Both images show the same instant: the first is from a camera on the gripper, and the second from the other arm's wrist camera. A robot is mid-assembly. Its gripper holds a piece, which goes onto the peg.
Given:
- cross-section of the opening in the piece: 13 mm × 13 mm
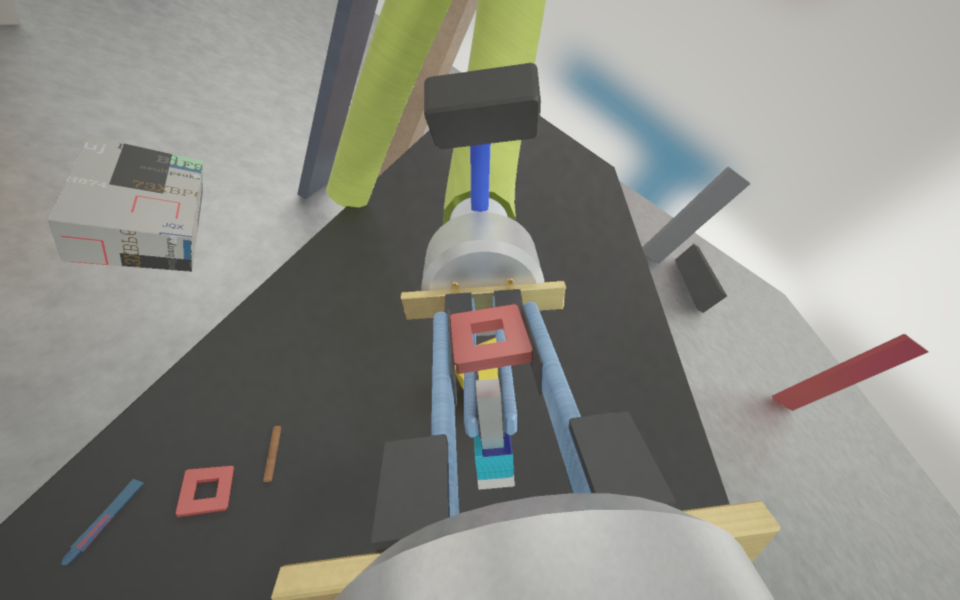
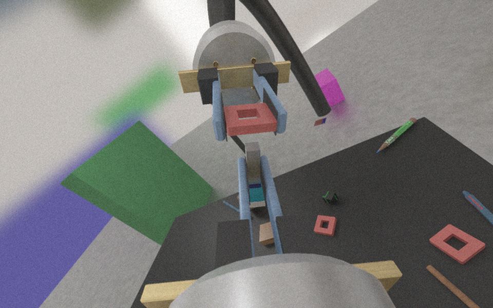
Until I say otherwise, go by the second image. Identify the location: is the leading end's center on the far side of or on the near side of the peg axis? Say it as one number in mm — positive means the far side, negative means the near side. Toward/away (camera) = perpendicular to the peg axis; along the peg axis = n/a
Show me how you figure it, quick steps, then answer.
The second image: leading end at (248, 122), peg at (252, 146)
The first image: leading end at (489, 342), peg at (488, 388)
Let g be the gap along the axis, d the offset away from the second image's camera, and s the offset to the right in the second image
s ≈ -1.9 mm
In the second image it looks 15.3 mm out along the axis: 0.78 g + 0.62 d + 0.01 s = 15.3
In the first image it looks 17.6 mm out along the axis: 0.67 g - 0.74 d + 0.06 s = 17.6
Solving: g = 22.5 mm, d = -3.6 mm
So: -3.6
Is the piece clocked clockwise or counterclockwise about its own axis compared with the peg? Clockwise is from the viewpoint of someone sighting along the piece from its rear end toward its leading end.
Counterclockwise
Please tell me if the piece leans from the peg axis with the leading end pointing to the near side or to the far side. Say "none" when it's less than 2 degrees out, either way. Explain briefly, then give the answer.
Leading end at (248, 122)
10 mm back along its center line: (248, 107)
If it were straight, that would be at (247, 107)
The difference has a component of 0.4 px to the far side
At about 0.78 px/mm, that's 0.4 / 0.78 = 0.5 mm
Its rear end leans asin(0.5 / 10) = 3° that way, so its leading end points to the near side
So: Near side
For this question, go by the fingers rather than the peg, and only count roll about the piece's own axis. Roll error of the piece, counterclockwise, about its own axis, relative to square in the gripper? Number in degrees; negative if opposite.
2
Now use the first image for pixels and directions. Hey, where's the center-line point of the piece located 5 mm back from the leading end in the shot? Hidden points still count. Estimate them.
(488, 333)
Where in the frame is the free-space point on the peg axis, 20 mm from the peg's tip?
(485, 353)
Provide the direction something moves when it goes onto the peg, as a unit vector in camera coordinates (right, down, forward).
[0.07, 0.82, 0.56]
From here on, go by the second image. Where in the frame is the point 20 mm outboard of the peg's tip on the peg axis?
(251, 122)
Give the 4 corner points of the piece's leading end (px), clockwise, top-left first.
(224, 114), (265, 110), (277, 131), (227, 136)
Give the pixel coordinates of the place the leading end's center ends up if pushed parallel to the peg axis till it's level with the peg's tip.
(249, 149)
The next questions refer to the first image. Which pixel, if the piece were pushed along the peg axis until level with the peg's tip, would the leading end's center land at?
(492, 381)
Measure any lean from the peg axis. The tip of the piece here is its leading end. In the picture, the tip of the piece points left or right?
right
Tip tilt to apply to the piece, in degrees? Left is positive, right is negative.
+2°
